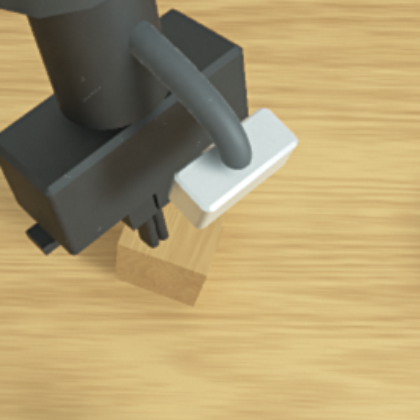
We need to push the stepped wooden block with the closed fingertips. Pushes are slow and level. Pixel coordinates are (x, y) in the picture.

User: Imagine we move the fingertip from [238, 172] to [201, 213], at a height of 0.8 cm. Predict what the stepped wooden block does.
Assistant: It slides along with almost no turn.
